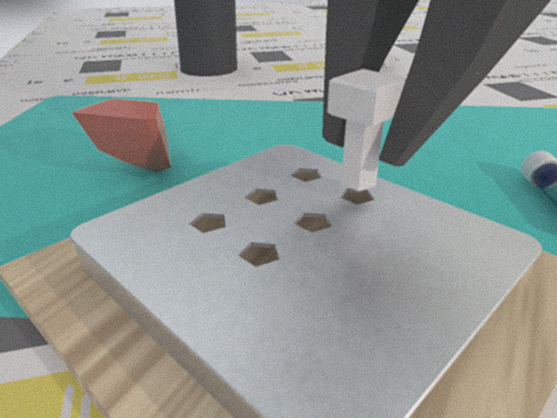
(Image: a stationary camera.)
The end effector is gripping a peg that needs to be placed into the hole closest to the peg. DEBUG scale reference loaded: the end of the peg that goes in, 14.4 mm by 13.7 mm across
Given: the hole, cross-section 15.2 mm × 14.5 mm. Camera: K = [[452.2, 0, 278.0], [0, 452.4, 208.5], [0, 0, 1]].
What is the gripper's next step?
It's lined up and straight, so push it straight in.
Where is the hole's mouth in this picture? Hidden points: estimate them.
(357, 195)
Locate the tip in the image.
(358, 183)
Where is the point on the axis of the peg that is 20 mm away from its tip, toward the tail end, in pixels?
(362, 140)
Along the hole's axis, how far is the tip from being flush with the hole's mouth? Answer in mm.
6 mm
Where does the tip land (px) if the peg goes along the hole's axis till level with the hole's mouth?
(356, 195)
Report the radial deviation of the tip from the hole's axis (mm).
0
